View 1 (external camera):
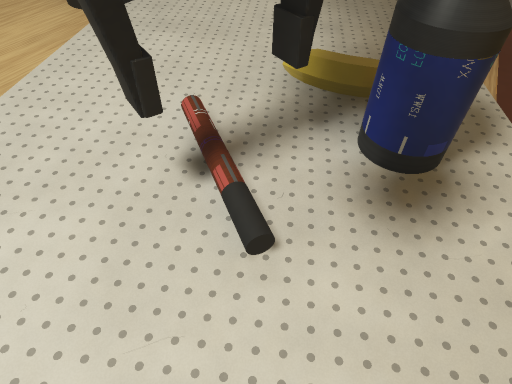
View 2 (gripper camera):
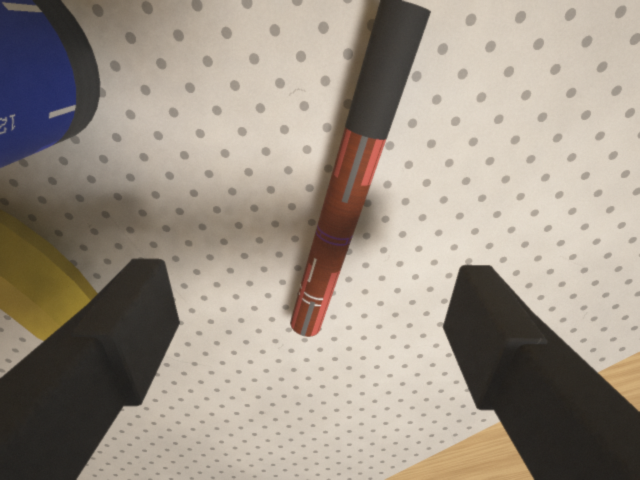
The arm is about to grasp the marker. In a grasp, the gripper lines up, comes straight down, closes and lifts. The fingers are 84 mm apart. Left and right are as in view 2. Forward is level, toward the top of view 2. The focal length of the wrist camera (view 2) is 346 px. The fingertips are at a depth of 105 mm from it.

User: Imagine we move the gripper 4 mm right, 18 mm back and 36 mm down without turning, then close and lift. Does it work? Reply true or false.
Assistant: false

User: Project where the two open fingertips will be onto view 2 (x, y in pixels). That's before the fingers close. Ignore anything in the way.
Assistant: [222, 272] and [422, 275]

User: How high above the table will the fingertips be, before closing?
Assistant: 21 mm

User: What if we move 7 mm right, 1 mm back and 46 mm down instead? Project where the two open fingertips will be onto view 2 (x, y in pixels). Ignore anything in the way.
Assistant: [229, 223] and [430, 227]

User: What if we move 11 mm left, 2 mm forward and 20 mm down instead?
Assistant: [161, 251] and [402, 256]

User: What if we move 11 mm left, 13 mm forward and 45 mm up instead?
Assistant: [0, 402] and [483, 408]

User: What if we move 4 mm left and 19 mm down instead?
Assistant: [182, 257] and [421, 262]

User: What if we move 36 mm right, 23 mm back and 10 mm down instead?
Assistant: [296, 322] and [526, 326]

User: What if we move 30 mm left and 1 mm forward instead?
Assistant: [71, 291] and [350, 296]
